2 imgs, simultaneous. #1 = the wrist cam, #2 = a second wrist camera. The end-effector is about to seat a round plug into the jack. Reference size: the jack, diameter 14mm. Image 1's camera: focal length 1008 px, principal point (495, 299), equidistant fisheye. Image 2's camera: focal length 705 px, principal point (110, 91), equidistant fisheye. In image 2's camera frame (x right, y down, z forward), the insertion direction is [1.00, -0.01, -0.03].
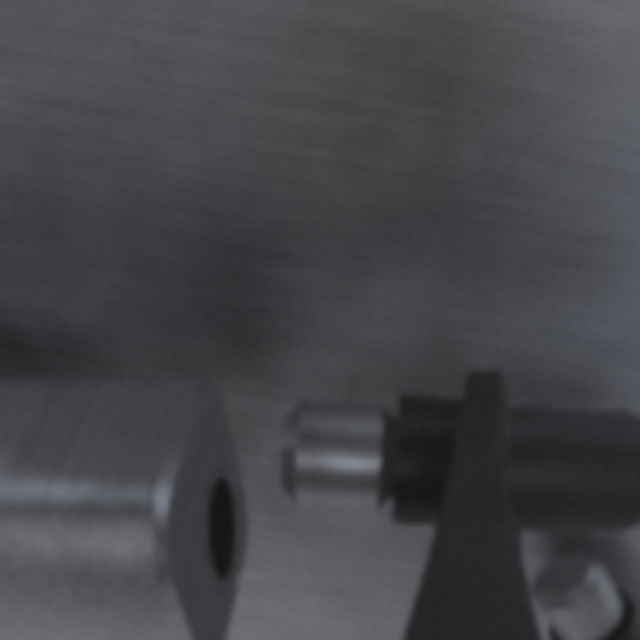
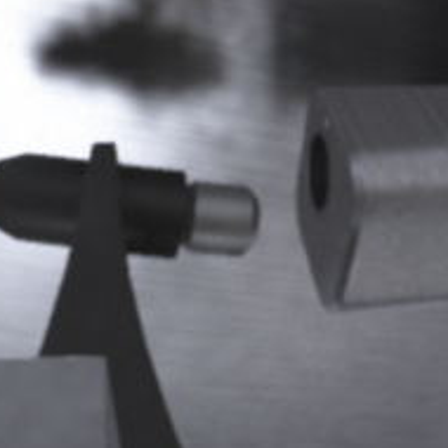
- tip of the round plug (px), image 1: (285, 451)
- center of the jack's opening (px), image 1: (222, 527)
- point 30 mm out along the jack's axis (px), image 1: (446, 527)
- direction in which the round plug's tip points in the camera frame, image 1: [-0.99, -0.07, -0.10]
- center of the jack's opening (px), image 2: (318, 172)
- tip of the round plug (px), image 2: (253, 222)
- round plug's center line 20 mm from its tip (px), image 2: (146, 211)
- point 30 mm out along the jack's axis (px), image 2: (148, 175)
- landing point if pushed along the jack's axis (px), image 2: (307, 221)
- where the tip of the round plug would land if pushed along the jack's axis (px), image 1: (206, 451)

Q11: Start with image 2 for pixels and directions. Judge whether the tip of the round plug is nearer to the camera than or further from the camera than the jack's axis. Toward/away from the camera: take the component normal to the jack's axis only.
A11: further

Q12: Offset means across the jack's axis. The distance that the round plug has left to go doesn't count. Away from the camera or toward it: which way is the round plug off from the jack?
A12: away

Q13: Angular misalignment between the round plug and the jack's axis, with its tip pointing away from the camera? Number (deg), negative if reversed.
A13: 3

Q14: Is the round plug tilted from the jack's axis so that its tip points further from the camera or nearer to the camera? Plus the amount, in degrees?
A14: 3 degrees further

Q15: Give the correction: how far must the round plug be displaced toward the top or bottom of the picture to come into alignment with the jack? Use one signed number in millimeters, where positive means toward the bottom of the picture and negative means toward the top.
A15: -8.8 mm

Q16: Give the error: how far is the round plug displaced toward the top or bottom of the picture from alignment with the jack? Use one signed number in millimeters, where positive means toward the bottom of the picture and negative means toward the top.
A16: +8.8 mm

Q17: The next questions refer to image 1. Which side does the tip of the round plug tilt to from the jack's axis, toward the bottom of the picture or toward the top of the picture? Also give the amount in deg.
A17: 4 degrees up

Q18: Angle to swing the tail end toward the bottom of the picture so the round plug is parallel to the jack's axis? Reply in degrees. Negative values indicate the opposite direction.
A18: -4
